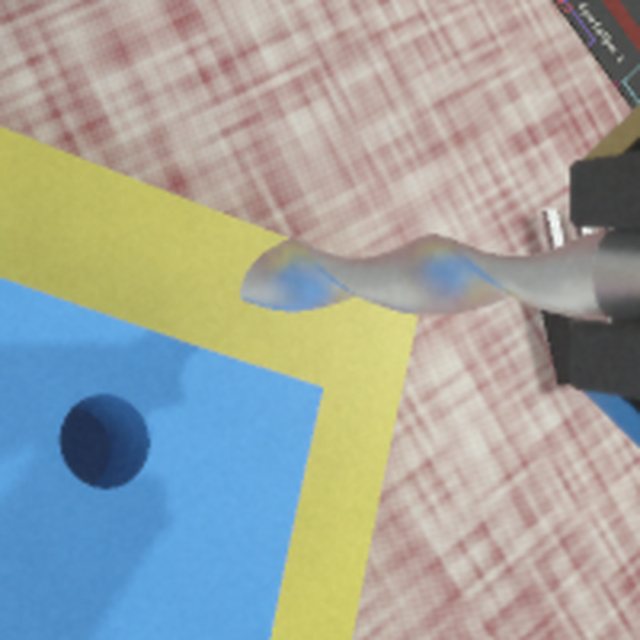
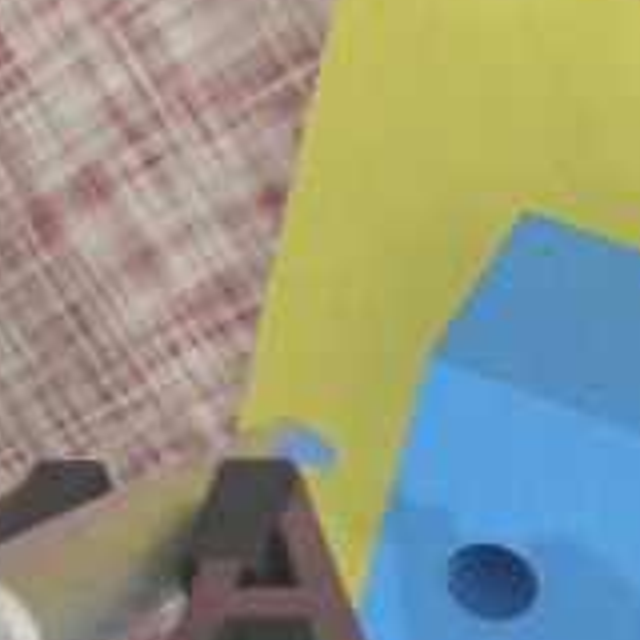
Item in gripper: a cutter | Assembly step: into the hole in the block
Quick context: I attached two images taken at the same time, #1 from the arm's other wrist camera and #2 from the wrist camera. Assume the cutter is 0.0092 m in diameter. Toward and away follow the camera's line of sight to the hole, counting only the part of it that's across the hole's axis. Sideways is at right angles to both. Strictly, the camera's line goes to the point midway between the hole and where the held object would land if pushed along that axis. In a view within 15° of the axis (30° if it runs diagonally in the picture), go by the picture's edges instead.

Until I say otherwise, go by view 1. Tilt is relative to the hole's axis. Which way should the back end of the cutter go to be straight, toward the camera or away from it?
Toward the camera, by 17°.
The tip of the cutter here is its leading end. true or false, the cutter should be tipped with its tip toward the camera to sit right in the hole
false
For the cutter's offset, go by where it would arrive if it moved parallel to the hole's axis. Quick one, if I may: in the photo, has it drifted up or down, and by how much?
Up, 11 mm
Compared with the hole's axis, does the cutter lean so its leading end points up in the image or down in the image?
Up
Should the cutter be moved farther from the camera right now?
No
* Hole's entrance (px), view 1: [105, 441]
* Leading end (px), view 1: [261, 274]
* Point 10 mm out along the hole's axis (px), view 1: [122, 437]
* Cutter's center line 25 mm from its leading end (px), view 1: [405, 274]
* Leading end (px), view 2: [304, 445]
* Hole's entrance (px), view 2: [490, 582]
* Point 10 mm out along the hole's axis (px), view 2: [471, 629]
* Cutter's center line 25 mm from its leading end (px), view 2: [254, 475]
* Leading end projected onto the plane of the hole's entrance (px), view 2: [319, 424]
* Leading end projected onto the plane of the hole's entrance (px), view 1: [248, 281]
